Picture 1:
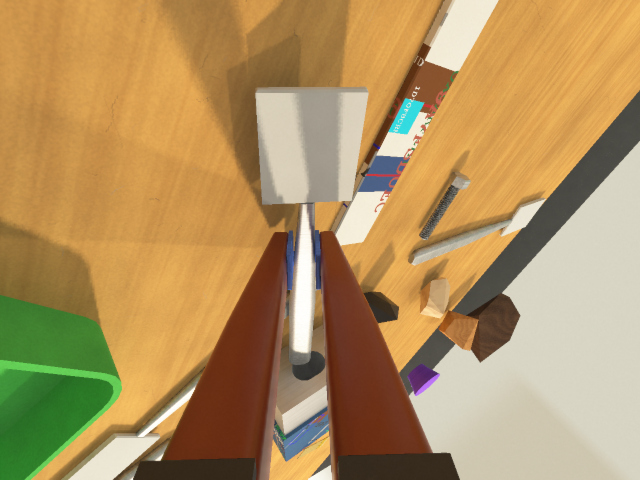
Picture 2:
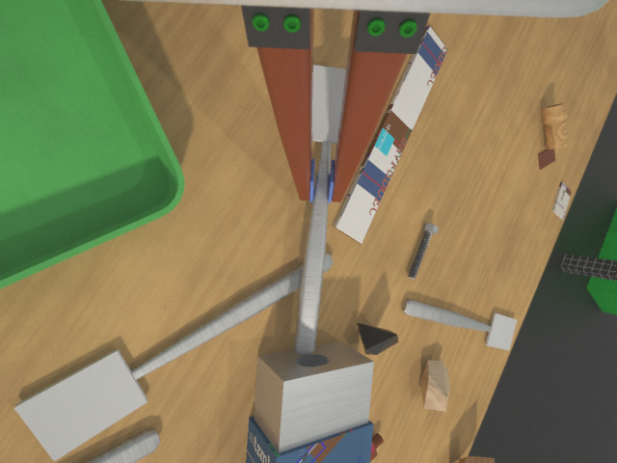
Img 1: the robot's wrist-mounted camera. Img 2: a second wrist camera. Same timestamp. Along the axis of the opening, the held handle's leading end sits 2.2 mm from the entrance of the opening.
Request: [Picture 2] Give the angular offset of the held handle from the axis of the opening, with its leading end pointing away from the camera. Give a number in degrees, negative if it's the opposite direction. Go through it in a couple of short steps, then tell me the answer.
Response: If it were straight, the held handle would be seen about 67° from end-on
It's seen about 68° from end-on
Its rear end leans 68 - 67 = 1° further from the camera, so its leading end points nearer to the camera
Answer: -1
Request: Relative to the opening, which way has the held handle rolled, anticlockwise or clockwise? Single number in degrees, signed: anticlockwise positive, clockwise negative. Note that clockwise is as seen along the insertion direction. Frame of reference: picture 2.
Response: -27
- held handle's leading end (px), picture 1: (299, 361)
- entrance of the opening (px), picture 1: (308, 365)
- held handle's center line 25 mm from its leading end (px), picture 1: (300, 339)
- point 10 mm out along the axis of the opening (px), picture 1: (308, 357)
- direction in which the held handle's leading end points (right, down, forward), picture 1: [-0.06, 0.68, 0.73]
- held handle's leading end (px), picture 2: (303, 354)
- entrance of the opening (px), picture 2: (312, 360)
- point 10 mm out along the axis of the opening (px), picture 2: (314, 342)
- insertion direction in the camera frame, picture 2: [-0.08, 0.99, 0.07]
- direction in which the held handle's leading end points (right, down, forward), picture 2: [-0.11, 0.99, 0.04]
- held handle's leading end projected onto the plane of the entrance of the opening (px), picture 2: (303, 358)
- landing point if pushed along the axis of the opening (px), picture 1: (299, 363)
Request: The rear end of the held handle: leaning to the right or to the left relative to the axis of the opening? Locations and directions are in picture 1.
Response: right
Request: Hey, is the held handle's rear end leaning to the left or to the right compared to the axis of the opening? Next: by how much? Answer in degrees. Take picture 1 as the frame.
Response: right, 2°
